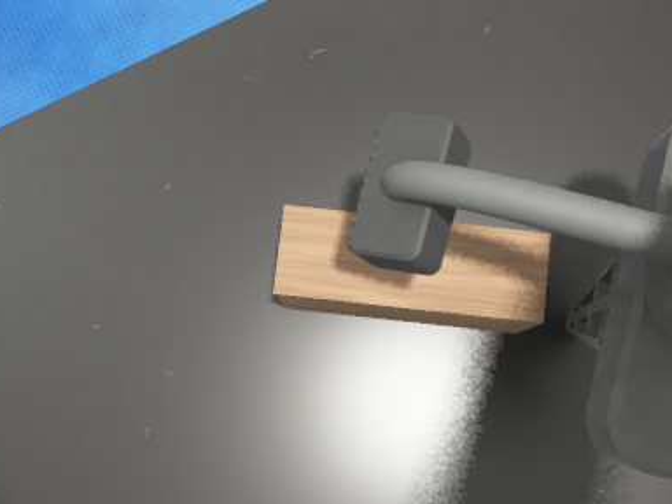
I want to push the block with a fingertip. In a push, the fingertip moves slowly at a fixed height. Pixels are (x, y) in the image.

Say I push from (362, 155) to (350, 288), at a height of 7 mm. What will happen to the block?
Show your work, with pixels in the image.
In the image, it goes mostly down.
The center of mass is at (408, 274). Projected to the push's height, it's at (406, 281).
The push's line passes left of the center of mass.
Pushing down, left of the center of mass, turns it counterclockwise.
Answer: It slides, and turns counterclockwise by about 35° (seen from above).
